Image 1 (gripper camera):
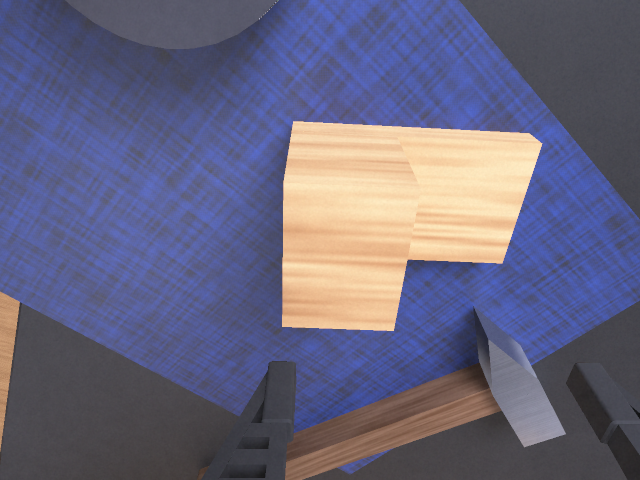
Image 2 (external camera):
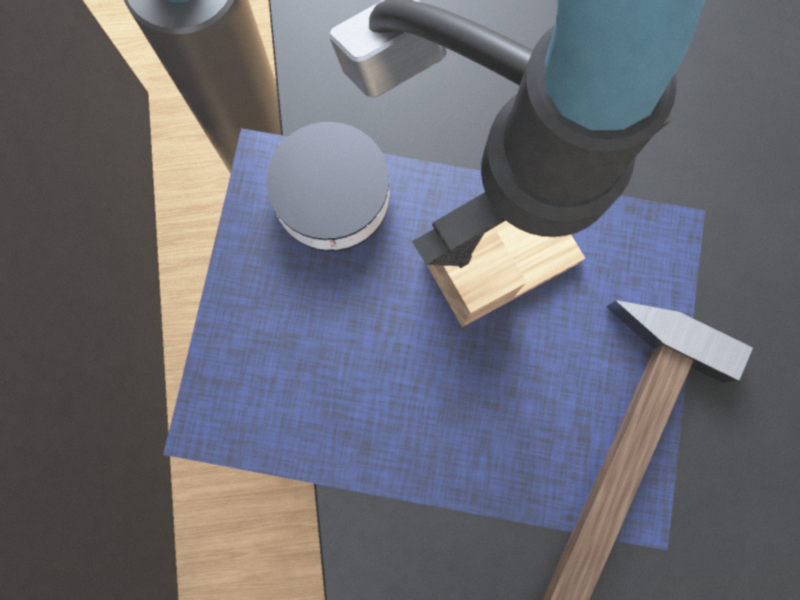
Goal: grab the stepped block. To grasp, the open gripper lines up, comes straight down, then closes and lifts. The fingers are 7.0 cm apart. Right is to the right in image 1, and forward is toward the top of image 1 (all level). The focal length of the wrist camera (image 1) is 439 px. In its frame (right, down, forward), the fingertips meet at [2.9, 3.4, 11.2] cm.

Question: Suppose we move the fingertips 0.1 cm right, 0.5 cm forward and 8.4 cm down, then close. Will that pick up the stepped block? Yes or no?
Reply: No

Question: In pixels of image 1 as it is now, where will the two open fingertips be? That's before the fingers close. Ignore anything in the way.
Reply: [308, 202] and [477, 203]
